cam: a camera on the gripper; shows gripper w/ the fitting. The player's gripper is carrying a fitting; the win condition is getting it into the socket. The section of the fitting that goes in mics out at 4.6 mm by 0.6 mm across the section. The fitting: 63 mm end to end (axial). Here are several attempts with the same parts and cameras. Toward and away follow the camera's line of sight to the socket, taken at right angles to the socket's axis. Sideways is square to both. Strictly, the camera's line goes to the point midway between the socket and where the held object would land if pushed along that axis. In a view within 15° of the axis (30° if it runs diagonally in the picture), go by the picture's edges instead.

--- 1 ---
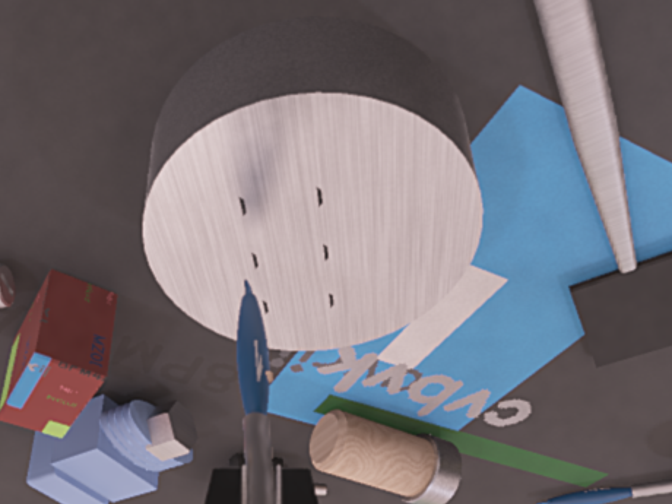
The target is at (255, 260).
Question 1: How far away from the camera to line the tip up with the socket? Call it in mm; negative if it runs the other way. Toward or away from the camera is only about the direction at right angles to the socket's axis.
1.9
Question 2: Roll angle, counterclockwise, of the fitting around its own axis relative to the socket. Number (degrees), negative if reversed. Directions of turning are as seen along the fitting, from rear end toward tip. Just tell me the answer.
9.5
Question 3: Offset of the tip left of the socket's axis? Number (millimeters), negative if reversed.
1.4
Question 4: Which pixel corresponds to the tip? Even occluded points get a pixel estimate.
(248, 284)
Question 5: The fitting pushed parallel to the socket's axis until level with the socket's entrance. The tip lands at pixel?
(249, 254)
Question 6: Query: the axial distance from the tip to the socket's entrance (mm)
8.8 mm

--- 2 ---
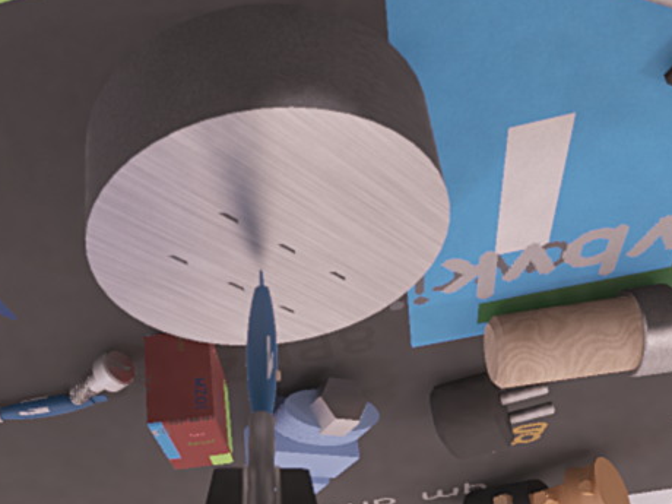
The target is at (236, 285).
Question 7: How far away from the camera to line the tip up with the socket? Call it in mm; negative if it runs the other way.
3.5
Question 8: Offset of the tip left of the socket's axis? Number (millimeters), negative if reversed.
-5.6
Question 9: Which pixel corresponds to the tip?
(262, 275)
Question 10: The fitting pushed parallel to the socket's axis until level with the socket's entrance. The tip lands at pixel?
(261, 273)
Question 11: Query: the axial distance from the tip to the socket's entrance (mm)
0.4 mm

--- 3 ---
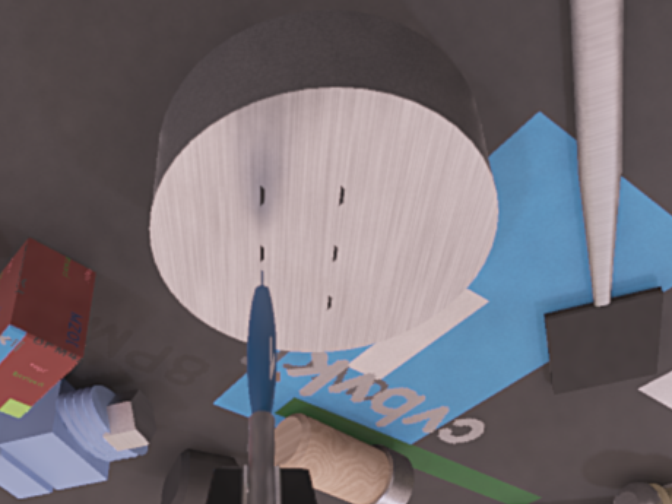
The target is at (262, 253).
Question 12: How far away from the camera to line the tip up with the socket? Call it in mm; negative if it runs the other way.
0.0
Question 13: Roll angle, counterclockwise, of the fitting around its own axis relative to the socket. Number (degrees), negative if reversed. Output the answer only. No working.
0.0
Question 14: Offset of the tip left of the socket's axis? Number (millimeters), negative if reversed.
0.0
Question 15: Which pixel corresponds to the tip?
(262, 275)
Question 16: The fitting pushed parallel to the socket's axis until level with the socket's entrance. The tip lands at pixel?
(262, 253)
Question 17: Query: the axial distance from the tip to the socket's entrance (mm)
6.2 mm

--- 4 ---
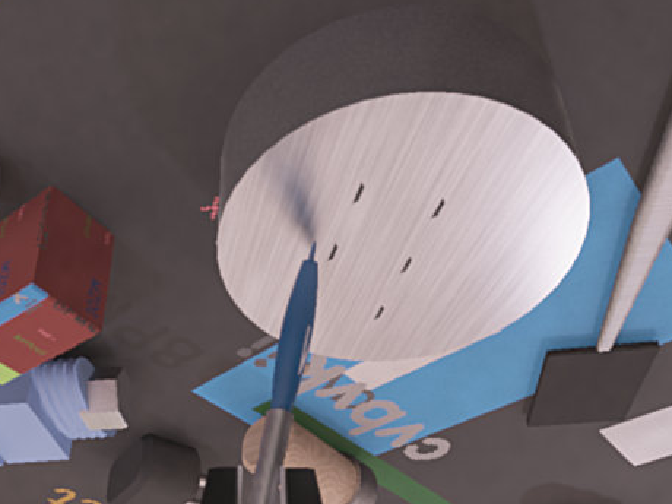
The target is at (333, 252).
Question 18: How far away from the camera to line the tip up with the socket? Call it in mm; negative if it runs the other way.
3.1
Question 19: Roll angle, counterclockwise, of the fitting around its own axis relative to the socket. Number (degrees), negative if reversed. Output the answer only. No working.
1.4
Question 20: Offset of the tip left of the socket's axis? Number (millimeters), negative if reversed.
3.8
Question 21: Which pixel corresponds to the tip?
(313, 244)
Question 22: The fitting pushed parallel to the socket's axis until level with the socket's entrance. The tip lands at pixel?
(313, 242)
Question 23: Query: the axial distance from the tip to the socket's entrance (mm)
0.6 mm

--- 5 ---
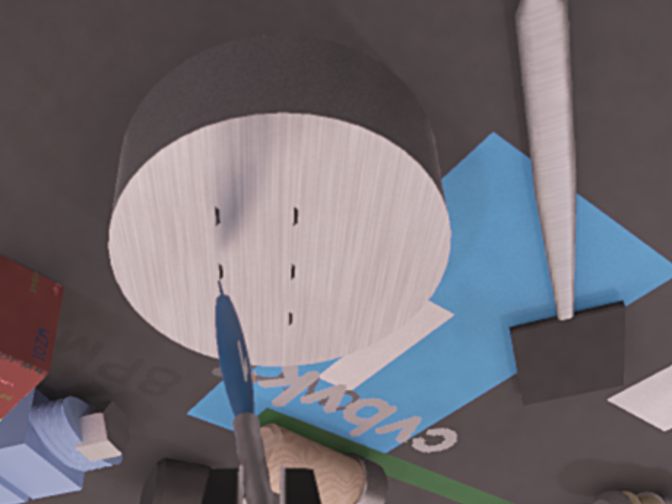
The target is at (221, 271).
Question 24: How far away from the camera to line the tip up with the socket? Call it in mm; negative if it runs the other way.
1.3
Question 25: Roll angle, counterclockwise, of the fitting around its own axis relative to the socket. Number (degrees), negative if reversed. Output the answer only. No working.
9.1
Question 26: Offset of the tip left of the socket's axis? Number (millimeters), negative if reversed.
0.0
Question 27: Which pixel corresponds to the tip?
(220, 285)
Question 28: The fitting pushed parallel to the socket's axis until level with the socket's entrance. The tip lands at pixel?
(221, 267)
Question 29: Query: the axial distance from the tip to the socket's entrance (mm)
5.2 mm

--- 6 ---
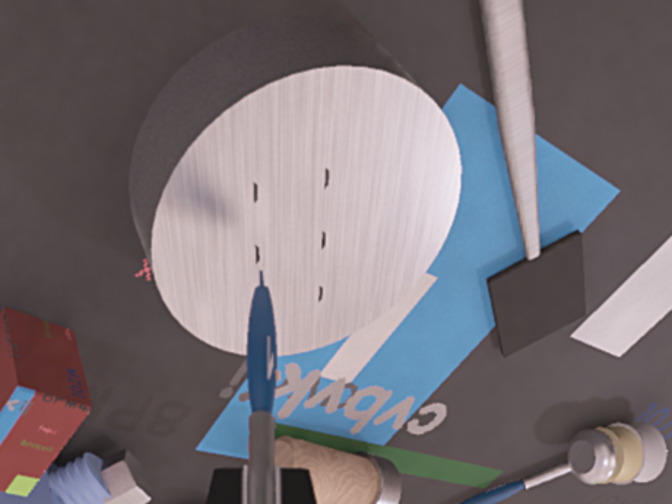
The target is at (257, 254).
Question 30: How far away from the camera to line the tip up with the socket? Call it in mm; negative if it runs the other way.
3.6
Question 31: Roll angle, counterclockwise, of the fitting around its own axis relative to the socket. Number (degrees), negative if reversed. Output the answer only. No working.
6.7
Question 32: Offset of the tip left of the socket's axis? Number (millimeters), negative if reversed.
1.2
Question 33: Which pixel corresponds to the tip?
(262, 275)
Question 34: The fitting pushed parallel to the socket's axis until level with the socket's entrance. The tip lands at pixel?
(247, 245)
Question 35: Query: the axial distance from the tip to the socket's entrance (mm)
10.8 mm

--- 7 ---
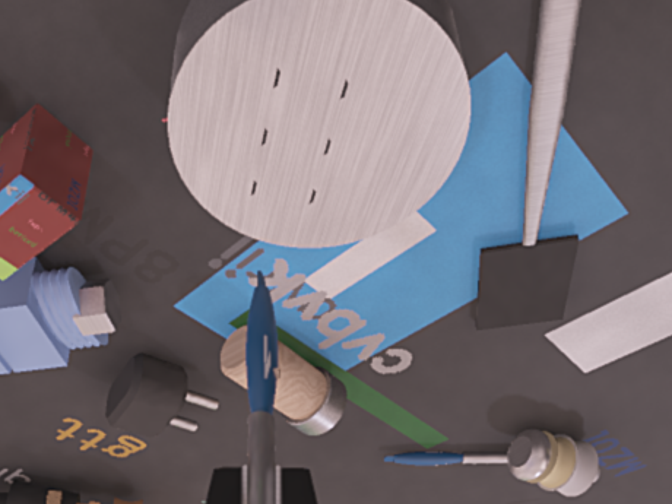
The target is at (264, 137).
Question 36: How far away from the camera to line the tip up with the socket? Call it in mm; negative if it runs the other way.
1.1
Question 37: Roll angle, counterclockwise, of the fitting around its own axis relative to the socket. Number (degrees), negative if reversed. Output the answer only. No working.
28.3
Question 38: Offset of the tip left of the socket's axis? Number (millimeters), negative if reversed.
0.6
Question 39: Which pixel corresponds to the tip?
(262, 275)
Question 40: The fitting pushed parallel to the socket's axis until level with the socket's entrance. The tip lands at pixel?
(262, 133)
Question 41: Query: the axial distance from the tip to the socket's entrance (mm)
46.2 mm

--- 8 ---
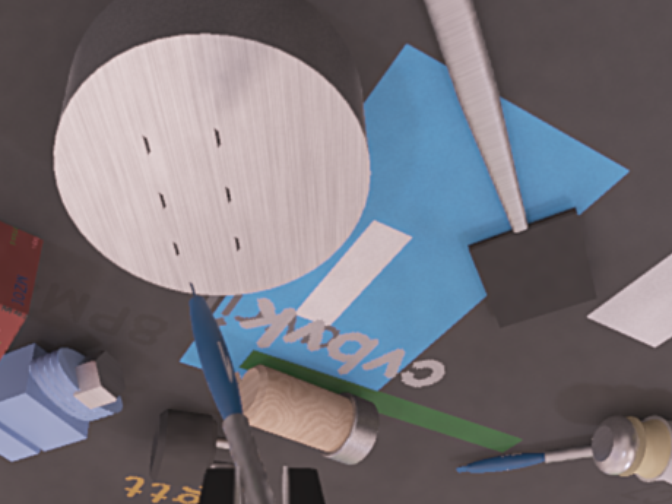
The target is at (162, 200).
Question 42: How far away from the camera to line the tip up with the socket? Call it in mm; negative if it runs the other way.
5.3
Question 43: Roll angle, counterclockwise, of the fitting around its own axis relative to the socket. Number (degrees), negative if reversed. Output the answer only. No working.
2.9
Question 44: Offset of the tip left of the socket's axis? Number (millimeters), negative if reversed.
-8.1
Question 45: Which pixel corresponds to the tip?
(192, 287)
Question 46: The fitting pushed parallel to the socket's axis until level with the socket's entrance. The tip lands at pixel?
(198, 187)
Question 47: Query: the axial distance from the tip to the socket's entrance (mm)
31.0 mm
